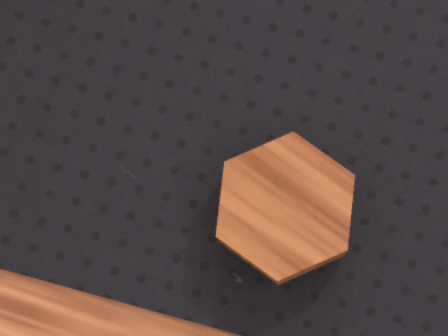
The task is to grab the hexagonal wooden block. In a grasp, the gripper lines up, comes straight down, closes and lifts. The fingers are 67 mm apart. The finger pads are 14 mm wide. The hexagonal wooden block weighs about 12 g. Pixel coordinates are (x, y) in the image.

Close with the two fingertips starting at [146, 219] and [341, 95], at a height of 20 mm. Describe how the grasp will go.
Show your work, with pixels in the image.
Way in: clear.
Between the pads: nothing. They close 5 mm short of it.
Answer: The fingers miss it, and close on air.
